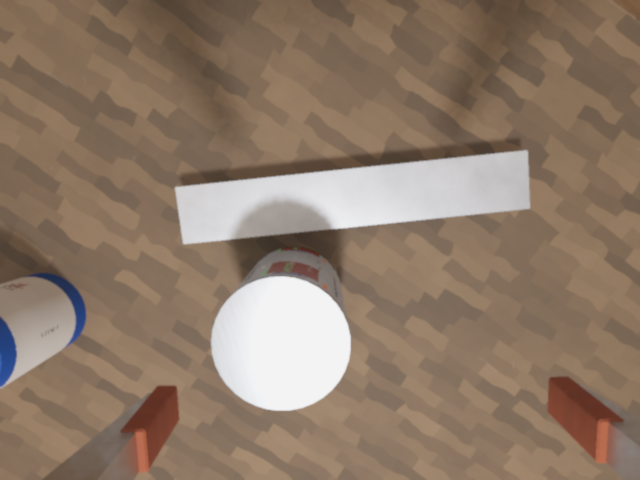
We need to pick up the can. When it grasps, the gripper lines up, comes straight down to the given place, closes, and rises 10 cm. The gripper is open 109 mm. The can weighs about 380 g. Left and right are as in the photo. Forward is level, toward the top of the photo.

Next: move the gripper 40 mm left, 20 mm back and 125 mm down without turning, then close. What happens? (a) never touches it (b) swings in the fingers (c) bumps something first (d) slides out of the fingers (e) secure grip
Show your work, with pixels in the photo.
Open fingertips: [182, 326] and [366, 322]
Their height above the table: 84 mm
Way in: clear.
The fingers overlap it by 26 mm from their tips.
Width at the pads: 73 mm
Once gripped, the pads press on it head-on.
Weight: about 380 g
Center of mass: [288, 313], 2 mm horizontally from the middle of where it's gripped
The pads can hold that.
Answer: e
